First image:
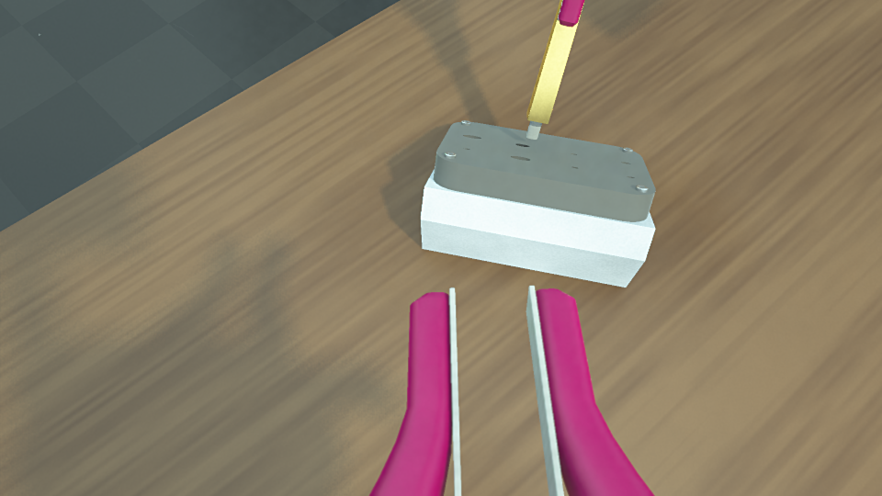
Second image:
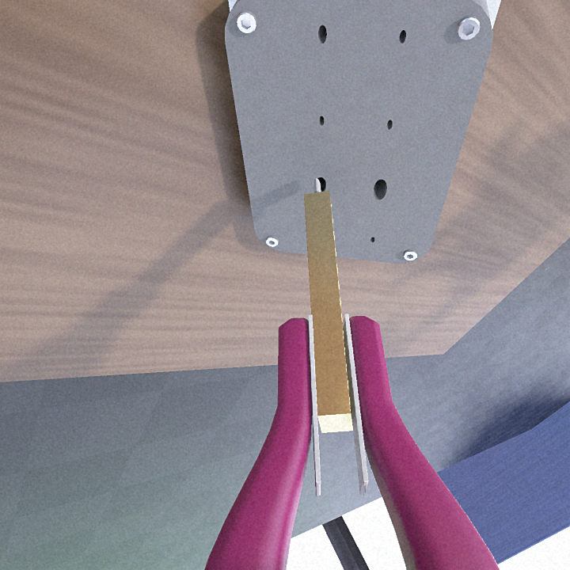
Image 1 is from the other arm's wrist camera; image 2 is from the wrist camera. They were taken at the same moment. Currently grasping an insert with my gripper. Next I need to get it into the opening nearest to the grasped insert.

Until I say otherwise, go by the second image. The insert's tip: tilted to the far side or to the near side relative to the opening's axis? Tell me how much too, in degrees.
far side, 6°
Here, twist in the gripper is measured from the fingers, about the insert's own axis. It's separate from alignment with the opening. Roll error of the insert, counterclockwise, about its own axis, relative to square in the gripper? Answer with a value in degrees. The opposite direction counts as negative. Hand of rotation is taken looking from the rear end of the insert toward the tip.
+7
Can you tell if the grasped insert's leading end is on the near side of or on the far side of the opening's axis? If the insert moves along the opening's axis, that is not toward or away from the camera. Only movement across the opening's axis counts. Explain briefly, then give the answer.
The second image: tip at (316, 184), opening at (320, 185)
The first image: tip at (531, 138), opening at (522, 145)
Let g be the gap along the axis, d the offset away from the second image's camera, and s the offset to the right in the second image
s ≈ -1.1 mm
In the second image it looks 0.2 mm out along the axis: 0.66 g + 0.75 d + 0.01 s = 0.2
In the first image it looks 3.4 mm out along the axis: 0.96 g + 0.04 d - 0.29 s = 3.4
Solving: g = 3.3 mm, d = -2.6 mm
So: near side
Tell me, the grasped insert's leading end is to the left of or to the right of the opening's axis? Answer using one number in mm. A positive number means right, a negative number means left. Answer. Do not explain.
-1.1
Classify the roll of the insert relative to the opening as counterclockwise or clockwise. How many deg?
counterclockwise, 7°
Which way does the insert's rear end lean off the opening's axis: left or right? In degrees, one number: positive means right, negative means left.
+10
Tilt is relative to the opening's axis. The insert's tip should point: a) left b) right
b
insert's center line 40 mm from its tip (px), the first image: (561, 36)
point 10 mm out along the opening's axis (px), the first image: (527, 120)
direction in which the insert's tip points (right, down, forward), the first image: [-0.16, 0.76, 0.62]
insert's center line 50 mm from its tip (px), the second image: (329, 340)
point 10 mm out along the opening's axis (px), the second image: (315, 210)
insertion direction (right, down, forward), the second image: [0.18, -0.79, 0.58]
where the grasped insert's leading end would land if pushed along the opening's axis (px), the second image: (318, 176)
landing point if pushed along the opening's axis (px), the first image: (529, 146)
